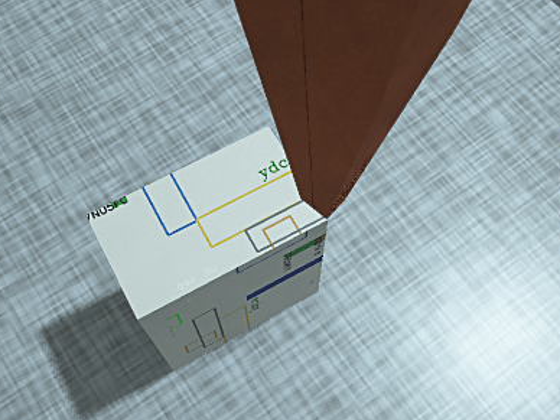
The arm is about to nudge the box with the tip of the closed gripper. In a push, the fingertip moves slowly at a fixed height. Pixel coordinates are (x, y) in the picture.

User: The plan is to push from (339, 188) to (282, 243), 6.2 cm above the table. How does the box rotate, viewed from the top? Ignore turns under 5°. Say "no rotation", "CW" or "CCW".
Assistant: CW
